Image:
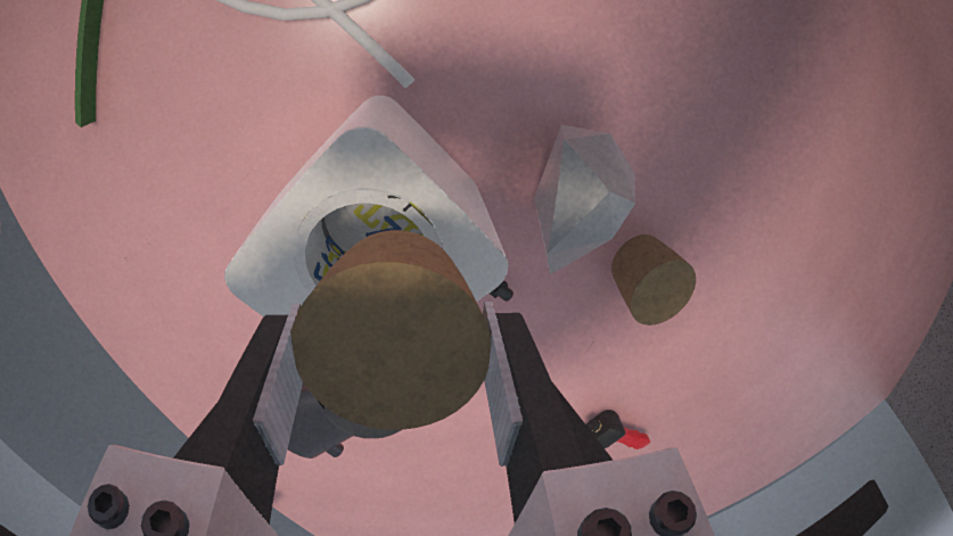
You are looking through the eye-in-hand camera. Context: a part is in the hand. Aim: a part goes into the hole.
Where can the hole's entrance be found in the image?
(367,261)

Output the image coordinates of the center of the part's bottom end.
(397,291)

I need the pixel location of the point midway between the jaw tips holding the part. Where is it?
(392,327)

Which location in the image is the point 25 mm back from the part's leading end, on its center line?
(390,357)

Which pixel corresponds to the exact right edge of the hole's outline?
(430,268)

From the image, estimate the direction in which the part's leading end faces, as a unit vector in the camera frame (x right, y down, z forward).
[-0.01, -0.36, 0.93]

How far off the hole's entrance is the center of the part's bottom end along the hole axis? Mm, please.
12.0 mm

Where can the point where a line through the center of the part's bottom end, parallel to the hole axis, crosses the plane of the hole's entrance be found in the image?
(398,262)

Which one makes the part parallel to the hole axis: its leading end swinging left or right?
Left

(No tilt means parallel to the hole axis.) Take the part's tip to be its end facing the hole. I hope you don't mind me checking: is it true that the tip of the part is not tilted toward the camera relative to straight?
Yes
